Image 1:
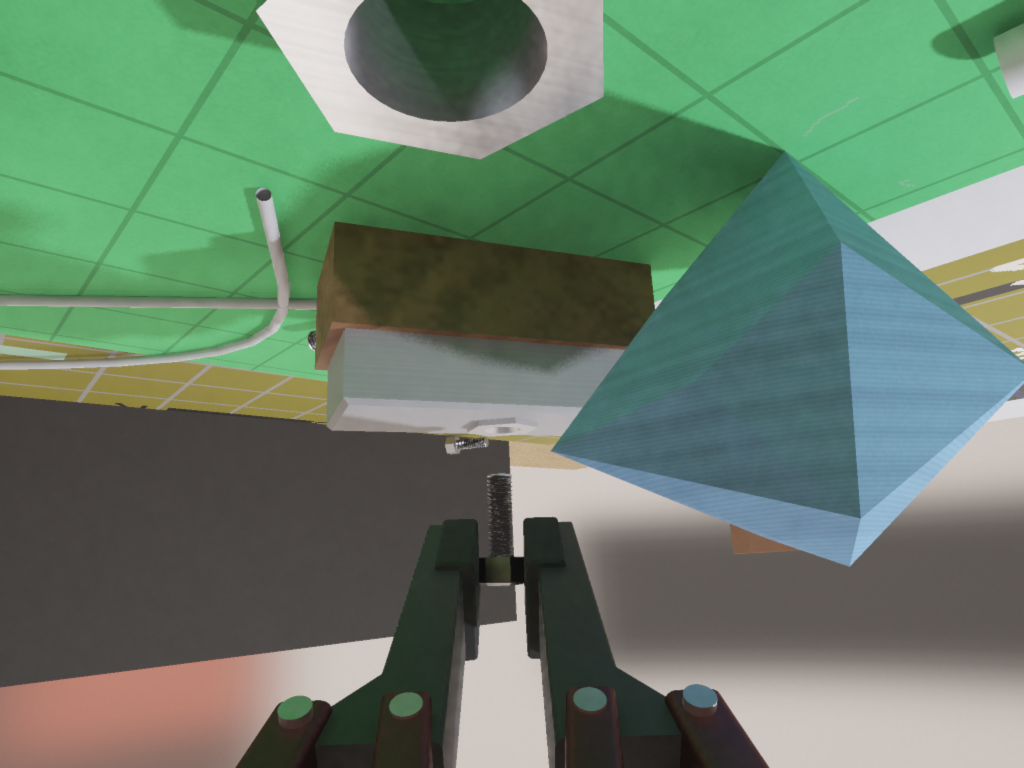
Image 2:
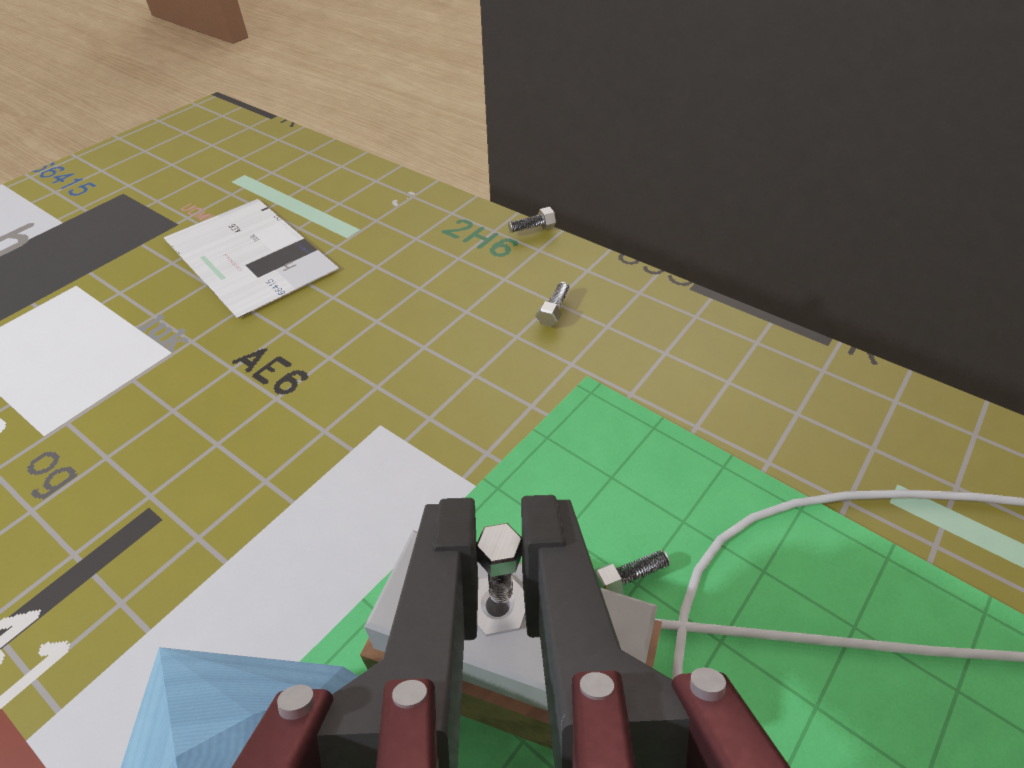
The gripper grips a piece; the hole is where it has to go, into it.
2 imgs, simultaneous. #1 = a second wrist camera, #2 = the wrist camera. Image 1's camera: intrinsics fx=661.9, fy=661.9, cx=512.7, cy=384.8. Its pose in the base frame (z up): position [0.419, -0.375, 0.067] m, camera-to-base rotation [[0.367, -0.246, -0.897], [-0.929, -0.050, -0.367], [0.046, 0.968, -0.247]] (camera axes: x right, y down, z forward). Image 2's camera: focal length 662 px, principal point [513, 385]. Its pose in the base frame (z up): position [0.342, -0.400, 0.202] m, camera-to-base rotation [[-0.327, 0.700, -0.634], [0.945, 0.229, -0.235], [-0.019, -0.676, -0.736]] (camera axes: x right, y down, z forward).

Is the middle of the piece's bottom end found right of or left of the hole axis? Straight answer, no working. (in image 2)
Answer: right
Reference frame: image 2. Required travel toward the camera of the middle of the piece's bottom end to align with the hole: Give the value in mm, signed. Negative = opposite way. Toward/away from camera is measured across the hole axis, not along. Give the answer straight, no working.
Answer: -2
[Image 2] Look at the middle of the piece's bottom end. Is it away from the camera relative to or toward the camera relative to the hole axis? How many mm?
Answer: 2 mm toward
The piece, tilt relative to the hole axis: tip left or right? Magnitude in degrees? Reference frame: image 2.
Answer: 1 deg left
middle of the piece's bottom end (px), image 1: [499, 475]
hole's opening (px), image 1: [502, 430]
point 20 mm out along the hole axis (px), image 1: [506, 516]
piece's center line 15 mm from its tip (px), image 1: [500, 542]
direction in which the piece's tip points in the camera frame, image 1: [-0.03, -0.97, 0.25]
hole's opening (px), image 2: [497, 603]
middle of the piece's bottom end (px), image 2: [500, 592]
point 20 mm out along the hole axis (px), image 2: [494, 566]
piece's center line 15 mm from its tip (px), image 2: [499, 562]
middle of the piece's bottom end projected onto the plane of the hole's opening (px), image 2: [502, 611]
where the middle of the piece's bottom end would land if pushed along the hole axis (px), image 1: [497, 428]
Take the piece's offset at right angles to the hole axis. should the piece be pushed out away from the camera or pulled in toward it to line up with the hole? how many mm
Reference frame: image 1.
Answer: pushed out away from the camera, 2 mm
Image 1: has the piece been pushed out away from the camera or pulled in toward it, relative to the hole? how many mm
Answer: pulled in toward the camera, 2 mm
